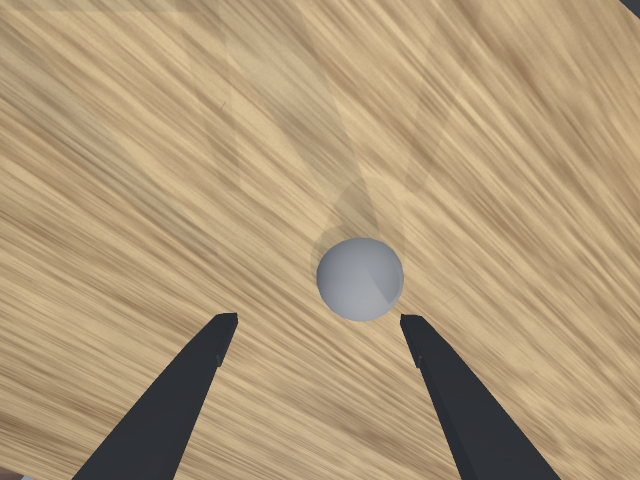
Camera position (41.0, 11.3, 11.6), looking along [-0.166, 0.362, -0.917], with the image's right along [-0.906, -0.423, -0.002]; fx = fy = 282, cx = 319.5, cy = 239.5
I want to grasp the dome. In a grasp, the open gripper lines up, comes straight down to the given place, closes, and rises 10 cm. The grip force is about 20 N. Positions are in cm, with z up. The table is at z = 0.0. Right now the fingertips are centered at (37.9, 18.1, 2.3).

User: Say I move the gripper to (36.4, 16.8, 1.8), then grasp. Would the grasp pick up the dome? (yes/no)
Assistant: no

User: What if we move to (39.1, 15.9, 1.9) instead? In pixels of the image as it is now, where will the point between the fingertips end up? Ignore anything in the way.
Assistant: (312, 259)
